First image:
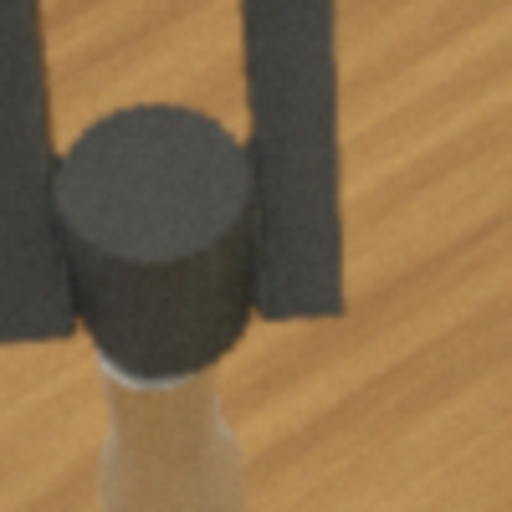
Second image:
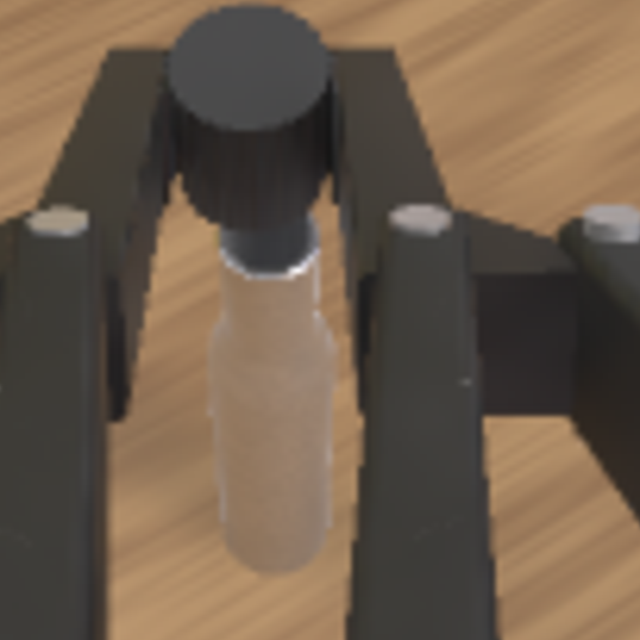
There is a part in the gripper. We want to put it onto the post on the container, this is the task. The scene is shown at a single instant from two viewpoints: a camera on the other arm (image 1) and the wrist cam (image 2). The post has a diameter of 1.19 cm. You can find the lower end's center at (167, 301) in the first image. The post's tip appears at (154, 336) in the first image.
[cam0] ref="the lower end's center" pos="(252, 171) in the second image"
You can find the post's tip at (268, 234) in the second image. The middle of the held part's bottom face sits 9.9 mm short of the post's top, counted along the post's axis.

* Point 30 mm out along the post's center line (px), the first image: (132, 156)
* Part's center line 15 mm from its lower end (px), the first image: (157, 211)
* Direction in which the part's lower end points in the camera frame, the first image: [0.02, 0.44, 0.90]
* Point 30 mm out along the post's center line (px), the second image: (265, 80)
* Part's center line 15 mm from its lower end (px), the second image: (250, 91)
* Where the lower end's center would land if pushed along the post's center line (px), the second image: (254, 218)
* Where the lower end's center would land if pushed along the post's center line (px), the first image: (172, 355)
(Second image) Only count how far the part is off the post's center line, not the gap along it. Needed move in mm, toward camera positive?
2.3 mm
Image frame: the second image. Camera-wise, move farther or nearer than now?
Nearer
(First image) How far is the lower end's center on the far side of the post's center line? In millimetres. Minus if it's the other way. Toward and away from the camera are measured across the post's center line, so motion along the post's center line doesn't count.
-2.4
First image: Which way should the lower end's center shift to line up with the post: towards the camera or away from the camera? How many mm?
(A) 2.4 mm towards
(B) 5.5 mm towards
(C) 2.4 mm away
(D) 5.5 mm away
C
